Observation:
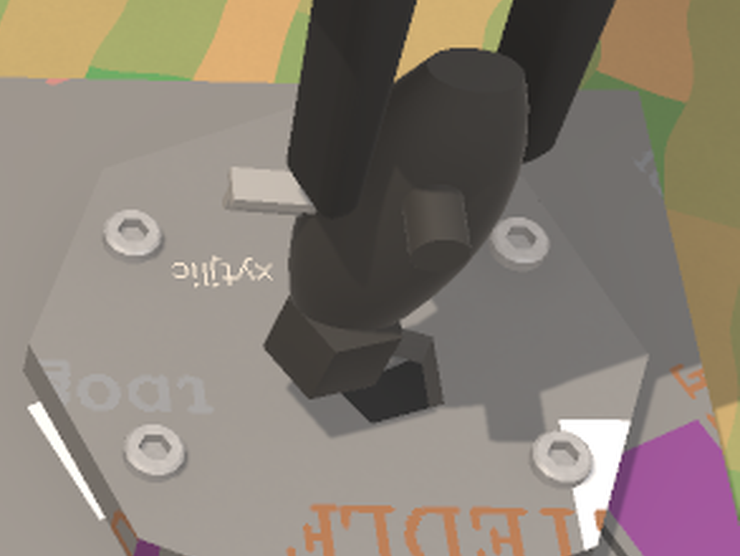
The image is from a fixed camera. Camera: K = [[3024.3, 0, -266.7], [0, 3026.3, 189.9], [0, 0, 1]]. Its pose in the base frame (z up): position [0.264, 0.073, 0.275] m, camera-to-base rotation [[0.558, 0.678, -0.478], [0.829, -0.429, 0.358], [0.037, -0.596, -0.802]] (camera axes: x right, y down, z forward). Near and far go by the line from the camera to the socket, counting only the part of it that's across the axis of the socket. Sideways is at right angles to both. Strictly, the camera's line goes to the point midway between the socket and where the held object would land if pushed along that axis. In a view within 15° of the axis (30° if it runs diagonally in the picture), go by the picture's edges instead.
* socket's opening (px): (383, 369)
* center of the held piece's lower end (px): (321, 353)
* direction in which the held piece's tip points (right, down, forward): [-0.12, 0.56, 0.82]
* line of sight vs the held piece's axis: 36°
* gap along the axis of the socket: 9 mm
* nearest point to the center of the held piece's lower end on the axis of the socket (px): (403, 316)
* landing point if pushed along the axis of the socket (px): (302, 405)

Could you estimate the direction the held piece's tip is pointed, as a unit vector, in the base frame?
[-0.08, -0.05, -1.00]

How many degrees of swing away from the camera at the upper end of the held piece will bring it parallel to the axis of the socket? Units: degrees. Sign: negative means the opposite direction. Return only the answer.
0

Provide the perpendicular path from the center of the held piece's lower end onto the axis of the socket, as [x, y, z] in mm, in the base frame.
[1.1, 9.8, 0.0]

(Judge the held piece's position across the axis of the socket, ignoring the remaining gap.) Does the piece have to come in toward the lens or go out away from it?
out

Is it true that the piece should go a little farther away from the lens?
Yes

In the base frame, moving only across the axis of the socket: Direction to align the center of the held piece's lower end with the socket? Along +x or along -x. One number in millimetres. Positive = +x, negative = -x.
1

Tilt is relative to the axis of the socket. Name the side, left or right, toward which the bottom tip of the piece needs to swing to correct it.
right

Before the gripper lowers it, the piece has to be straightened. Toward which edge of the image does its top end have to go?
Left

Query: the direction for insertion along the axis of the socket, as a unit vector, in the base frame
[0.00, 0.00, -1.00]
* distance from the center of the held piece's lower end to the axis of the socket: 10 mm
